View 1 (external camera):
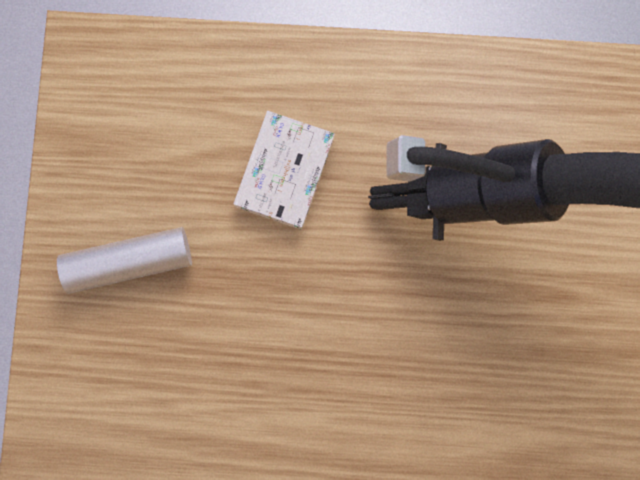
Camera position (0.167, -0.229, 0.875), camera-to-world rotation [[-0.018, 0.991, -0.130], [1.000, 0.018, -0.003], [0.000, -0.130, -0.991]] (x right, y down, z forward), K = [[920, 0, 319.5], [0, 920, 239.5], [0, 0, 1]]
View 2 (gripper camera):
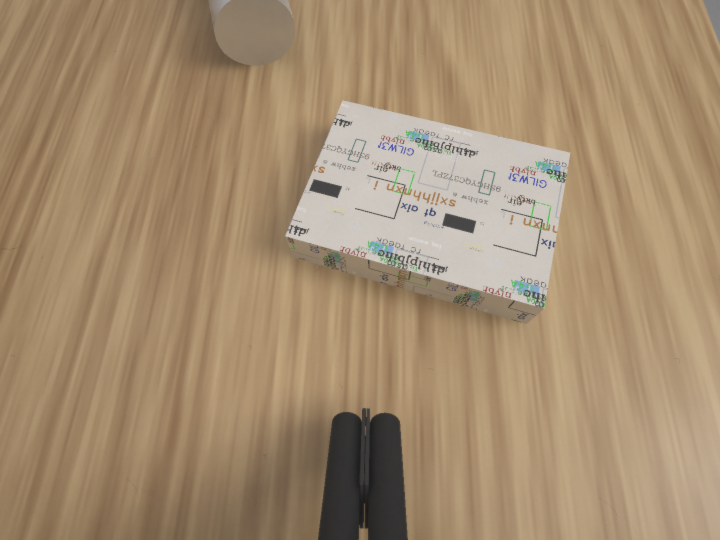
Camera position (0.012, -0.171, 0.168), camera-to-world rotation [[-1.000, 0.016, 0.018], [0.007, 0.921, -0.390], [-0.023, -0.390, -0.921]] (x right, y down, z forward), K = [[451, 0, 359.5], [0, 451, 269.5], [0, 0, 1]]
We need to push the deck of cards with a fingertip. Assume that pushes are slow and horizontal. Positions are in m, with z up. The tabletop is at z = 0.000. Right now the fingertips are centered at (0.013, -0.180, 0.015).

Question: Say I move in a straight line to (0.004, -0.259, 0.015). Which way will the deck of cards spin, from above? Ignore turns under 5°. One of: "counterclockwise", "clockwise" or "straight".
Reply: clockwise
